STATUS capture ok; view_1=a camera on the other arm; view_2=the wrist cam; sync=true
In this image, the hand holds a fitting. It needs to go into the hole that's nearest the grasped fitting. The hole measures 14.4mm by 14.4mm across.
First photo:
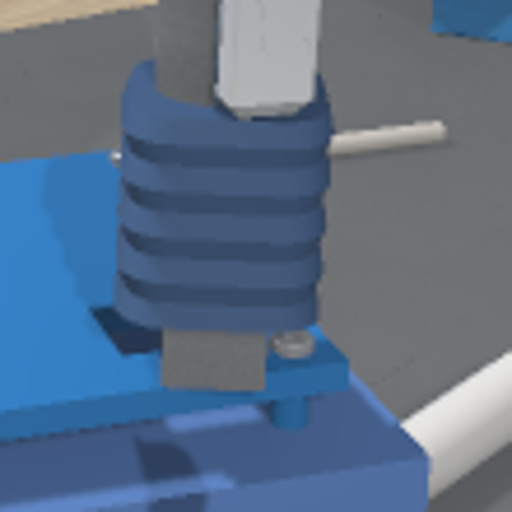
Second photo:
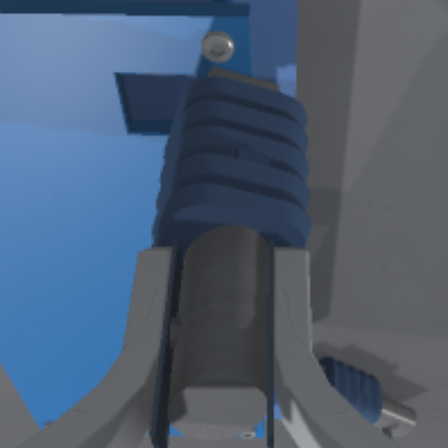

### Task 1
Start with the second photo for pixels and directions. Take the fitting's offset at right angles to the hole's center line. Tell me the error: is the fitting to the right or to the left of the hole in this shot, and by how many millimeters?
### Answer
To the right, 13.4 millimeters

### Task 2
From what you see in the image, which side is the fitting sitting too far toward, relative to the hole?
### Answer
The right

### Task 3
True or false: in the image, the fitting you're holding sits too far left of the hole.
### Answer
False

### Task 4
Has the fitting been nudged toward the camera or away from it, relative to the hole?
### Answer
Toward it

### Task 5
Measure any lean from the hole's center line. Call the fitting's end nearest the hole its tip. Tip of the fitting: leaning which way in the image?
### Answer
Left

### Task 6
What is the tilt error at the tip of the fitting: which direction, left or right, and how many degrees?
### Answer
Left, 2°

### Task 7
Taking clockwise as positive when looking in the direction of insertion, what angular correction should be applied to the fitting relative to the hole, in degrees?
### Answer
-19°

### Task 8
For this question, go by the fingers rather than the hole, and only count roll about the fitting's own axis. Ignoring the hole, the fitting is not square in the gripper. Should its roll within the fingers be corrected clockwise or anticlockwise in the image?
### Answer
Anticlockwise

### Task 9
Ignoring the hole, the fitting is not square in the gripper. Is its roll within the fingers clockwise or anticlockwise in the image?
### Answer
Clockwise

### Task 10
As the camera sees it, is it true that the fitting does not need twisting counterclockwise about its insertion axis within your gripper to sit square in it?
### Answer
No
